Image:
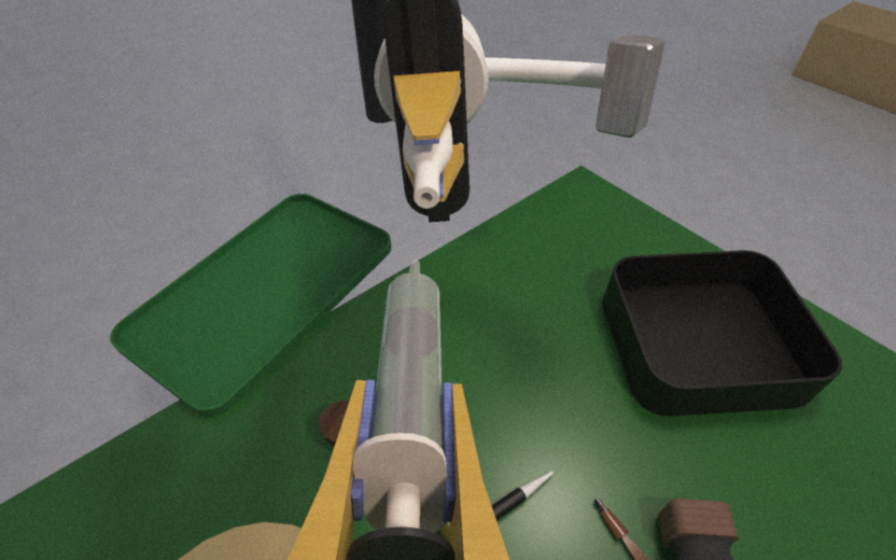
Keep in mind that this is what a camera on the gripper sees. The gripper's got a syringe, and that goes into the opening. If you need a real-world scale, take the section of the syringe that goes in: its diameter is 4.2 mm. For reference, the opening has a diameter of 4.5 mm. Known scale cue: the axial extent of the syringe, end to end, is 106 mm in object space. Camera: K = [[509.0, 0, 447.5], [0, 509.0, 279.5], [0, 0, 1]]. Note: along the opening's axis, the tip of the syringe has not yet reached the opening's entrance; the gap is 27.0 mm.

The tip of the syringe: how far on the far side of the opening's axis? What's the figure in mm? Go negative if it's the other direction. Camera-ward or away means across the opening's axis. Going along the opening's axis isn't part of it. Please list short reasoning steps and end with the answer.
Tip at [414, 263], opening at [426, 197]
Gap along the axis ≈ 27.0 mm
Pushed straight in, it lands at [416, 223]
Its miss has a component of 25.7 px away from the camera
Scale that way ≈ 2.2 px/mm
Offset = 25.7 / 2.2 = 11.7 mm
Answer: 11.7
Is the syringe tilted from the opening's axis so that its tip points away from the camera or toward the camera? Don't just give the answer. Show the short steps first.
Tip at [414, 263]
50 mm back along its center line: [410, 359]
If it were straight, that would be at [409, 369]
The difference has a component of 10.0 px toward the camera
At about 2.42 px/mm, that's 10.0 / 2.42 = 4.1 mm
Its back end leans asin(4.1 / 50) = 5° that way, so its tip points away from the camera
Answer: away
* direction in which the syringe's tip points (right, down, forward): [-0.03, -0.56, 0.83]
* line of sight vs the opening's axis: 29°
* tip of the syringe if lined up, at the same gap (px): [425, 236]
